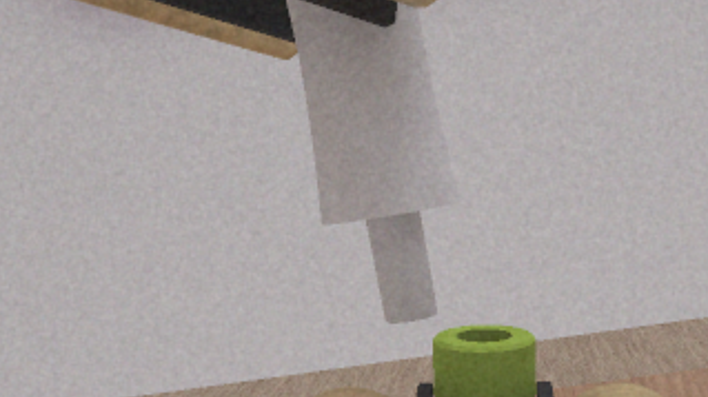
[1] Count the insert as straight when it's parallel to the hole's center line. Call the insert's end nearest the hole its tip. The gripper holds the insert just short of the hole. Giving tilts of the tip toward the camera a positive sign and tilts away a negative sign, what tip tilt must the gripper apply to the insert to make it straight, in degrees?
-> -4°
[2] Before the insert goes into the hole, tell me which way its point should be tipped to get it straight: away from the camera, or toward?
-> Away
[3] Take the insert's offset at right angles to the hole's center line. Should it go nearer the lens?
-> No
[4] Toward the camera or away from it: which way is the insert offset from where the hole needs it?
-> Toward
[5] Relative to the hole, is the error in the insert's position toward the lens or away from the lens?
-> Toward the lens
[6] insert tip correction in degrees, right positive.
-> -8
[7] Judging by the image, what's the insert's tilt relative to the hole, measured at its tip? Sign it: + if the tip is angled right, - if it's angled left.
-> 8°
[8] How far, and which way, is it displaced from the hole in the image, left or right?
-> 7.1 mm left
